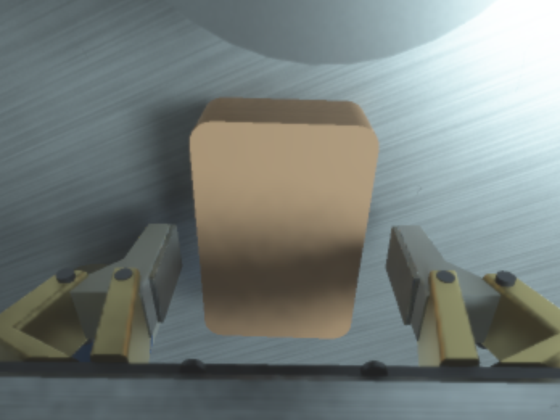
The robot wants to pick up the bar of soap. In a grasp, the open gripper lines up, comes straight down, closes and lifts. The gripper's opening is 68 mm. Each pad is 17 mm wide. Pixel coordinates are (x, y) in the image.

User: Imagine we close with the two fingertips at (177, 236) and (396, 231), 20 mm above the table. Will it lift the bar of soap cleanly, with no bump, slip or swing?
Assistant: Yes.
